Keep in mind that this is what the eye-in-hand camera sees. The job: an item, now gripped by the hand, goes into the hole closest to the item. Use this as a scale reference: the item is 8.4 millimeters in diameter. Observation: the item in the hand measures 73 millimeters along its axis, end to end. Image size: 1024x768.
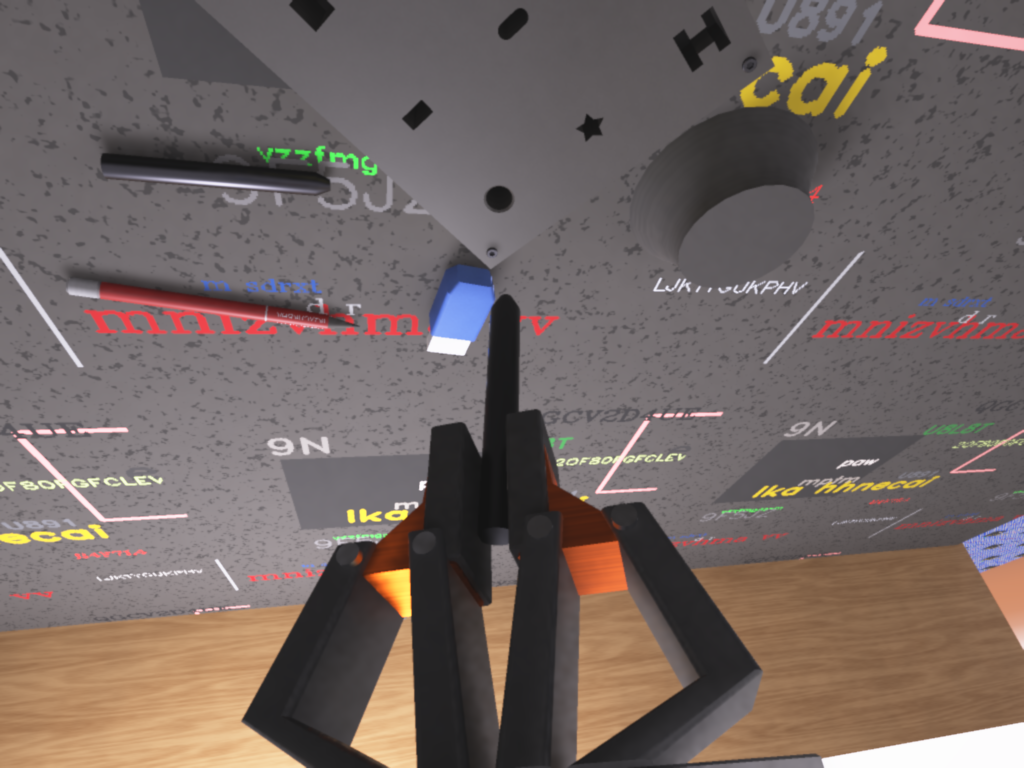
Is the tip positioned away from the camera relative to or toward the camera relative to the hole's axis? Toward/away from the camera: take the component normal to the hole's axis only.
Away

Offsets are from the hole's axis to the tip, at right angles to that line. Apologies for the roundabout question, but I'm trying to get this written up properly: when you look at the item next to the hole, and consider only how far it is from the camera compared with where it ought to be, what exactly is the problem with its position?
It's too far from the camera

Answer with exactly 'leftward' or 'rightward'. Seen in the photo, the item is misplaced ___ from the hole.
rightward

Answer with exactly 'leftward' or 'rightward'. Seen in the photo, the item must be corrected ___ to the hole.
leftward

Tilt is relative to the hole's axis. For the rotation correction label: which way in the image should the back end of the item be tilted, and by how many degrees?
Right, 3°

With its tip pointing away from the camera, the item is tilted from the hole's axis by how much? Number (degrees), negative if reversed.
-1

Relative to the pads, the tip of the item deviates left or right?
Right
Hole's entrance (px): [499, 199]
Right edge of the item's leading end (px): [512, 299]
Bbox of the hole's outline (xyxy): [485, 187, 512, 211]
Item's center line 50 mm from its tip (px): [500, 444]
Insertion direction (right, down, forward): [-0.04, -0.76, 0.65]
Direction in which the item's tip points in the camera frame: [0.02, -0.77, 0.63]
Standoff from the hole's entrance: 48 mm
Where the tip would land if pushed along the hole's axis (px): [501, 206]
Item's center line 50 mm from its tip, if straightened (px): [512, 442]
